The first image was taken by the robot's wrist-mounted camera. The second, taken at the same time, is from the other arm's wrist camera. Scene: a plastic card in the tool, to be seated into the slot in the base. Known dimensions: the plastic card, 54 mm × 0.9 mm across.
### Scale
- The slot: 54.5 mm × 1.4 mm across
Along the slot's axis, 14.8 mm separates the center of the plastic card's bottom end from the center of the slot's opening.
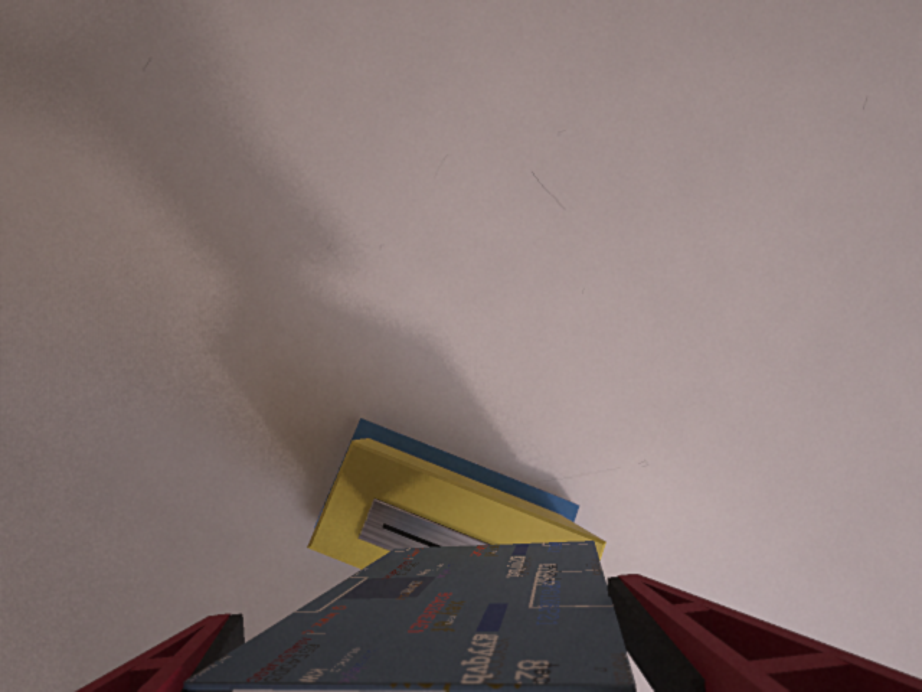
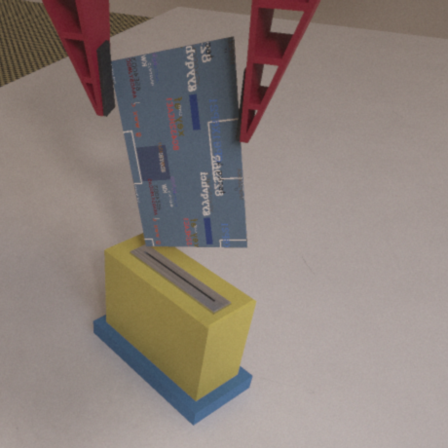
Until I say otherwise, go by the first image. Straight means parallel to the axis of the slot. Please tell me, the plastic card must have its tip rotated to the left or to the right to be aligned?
To the left.

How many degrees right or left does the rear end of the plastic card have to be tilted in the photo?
15° right.

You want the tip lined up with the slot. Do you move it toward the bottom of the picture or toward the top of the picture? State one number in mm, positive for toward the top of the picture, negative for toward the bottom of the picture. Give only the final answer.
-6.7

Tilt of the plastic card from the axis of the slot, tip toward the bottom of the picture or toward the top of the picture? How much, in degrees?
1° down

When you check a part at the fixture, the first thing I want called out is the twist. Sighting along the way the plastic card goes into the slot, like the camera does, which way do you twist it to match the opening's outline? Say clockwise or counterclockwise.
clockwise

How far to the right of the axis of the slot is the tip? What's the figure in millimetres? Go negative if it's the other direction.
+4.6
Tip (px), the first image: (491, 546)
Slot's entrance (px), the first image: (469, 559)
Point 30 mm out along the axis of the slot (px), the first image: (480, 589)
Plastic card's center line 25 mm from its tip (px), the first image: (476, 567)
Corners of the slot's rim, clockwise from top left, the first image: (386, 524), (553, 590), (551, 595), (384, 529)
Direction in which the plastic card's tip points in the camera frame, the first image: [0.19, 0.17, 0.97]
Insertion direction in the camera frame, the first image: [-0.07, 0.15, 0.99]
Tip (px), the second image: (194, 246)
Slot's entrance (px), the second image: (177, 274)
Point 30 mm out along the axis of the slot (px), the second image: (182, 223)
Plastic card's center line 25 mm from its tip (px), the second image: (187, 198)
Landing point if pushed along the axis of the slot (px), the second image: (191, 270)
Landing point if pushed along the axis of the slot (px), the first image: (484, 535)
